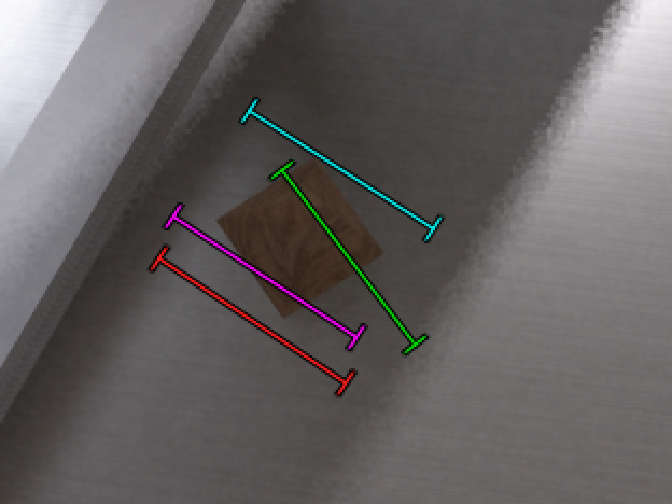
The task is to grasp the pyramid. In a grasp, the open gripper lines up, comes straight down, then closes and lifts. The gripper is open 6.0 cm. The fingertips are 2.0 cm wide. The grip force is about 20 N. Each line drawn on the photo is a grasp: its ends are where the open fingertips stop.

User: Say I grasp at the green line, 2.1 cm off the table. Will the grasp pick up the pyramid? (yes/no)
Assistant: yes
